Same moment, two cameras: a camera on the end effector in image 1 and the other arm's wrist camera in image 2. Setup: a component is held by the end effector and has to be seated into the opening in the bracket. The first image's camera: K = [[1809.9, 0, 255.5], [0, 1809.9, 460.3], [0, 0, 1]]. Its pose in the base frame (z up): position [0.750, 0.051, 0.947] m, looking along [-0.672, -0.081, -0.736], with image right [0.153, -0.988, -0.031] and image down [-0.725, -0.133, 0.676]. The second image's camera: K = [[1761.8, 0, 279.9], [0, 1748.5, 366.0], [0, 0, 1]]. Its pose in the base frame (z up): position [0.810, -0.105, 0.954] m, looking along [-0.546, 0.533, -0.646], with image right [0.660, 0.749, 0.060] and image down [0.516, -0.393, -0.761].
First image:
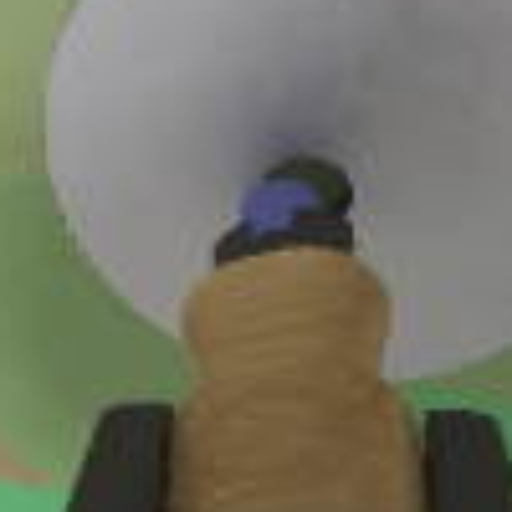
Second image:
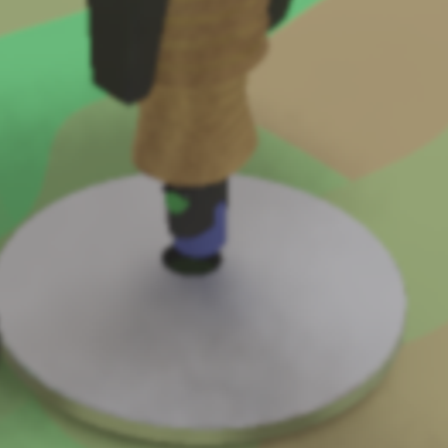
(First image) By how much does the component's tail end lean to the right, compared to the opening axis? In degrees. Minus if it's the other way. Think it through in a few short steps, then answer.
Tip at [280, 210]
30 mm back along its center line: [291, 416]
If it were straight, that would be at [273, 403]
The difference has a component of 18.0 px to the right
At about 11.17 px/mm, that's 18.0 / 11.17 = 1.6 mm
Its tail end leans asin(1.6 / 30) = 3° that way, so its tip points to the left
Final answer: 3

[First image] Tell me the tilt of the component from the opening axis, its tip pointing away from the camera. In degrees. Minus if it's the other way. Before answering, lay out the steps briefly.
Tip at [280, 210]
30 mm back along its center line: [291, 416]
If it were straight, that would be at [273, 403]
The difference has a component of 12.7 px further from the camera
At about 8.43 px/mm, that's 12.7 / 8.43 = 1.5 mm
Its tail end leans asin(1.5 / 30) = 3° that way, so its tip points nearer to the camera
Final answer: -3

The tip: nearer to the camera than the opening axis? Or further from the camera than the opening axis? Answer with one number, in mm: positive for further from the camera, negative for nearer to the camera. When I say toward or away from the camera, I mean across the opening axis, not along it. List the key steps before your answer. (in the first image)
The first image: tip at [280, 210], opening at [306, 196]
The second image: tip at [200, 240], opening at [191, 258]
Let g be the gap along the axis, d the offset away from the first image's camera, and s the offset to the right in the first image
s ≈ -2.6 mm
In the first image it looks 1.5 mm out along the axis: 0.56 g + 0.83 d + 0.01 s = 1.5
In the second image it looks 2.8 mm out along the axis: 0.8 g + 0.4 d - 0.45 s = 2.8
Solving: g = 1.7 mm, d = 0.7 mm
Final answer: 0.7

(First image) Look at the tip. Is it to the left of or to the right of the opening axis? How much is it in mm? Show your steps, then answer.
Tip at [280, 210], opening at [306, 196]
Gap along the axis ≈ 1.7 mm
Pushed straight in, it lands at [281, 201]
Its miss has a component of 25.2 px to the left
Scale that way ≈ 9.8 px/mm
Offset = 25.2 / 9.8 = 2.6 mm
Final answer: 2.6 mm left
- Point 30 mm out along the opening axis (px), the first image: [303, 386]
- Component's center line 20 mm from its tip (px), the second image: [194, 129]
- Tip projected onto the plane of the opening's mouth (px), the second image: [199, 249]
